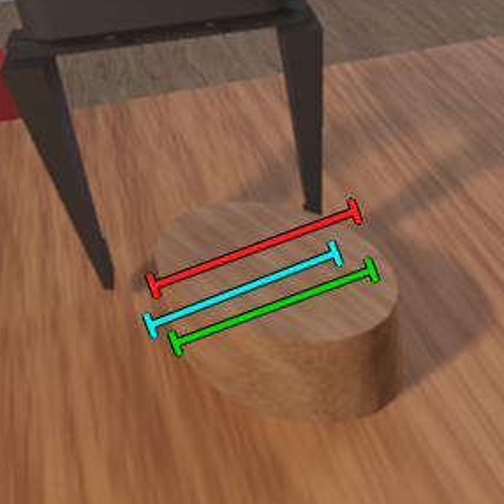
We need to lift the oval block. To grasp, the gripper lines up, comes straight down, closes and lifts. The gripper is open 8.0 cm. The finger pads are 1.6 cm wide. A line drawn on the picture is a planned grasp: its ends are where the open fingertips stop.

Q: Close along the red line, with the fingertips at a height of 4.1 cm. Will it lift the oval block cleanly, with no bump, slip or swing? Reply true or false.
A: false
